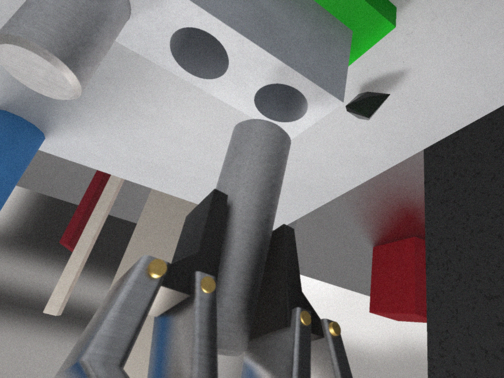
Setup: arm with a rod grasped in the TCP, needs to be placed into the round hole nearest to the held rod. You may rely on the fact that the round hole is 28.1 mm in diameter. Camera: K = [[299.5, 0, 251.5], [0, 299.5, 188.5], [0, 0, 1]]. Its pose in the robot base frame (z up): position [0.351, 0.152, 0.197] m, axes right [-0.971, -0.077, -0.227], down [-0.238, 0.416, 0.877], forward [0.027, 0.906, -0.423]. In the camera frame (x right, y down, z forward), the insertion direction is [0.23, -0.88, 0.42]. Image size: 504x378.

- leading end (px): (262,134)
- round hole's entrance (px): (280,104)
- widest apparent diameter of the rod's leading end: 50 px
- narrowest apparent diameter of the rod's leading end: 27 px
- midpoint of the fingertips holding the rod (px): (241,222)
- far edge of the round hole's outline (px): (275,121)
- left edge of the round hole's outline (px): (254,97)
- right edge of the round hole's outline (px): (306,111)
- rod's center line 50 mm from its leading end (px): (236,235)
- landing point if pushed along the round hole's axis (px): (272,97)
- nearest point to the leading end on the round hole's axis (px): (271,140)
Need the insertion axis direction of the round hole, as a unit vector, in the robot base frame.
[0.00, 0.00, -1.00]
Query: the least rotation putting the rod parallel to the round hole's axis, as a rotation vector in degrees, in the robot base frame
[4, 0, 0]
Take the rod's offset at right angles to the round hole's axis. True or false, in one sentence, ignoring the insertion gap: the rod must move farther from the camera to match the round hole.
True, it must move farther from the camera.
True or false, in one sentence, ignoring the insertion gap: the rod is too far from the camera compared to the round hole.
False, it is not too far from the camera.
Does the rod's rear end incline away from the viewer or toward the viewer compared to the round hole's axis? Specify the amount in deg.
away, 4°
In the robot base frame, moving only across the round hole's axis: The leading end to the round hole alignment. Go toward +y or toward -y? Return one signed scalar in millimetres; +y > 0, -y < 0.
3.3
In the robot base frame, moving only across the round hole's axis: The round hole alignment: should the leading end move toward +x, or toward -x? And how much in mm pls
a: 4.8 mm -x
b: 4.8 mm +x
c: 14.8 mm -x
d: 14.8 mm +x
a
